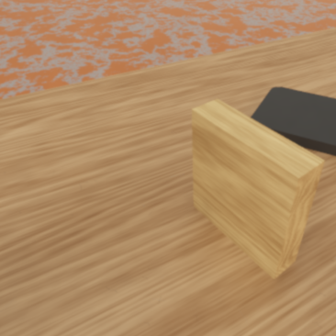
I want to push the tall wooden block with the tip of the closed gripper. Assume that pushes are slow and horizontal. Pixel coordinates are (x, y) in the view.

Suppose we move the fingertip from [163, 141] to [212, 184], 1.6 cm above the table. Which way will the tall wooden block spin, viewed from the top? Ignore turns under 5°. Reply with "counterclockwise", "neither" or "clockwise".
neither
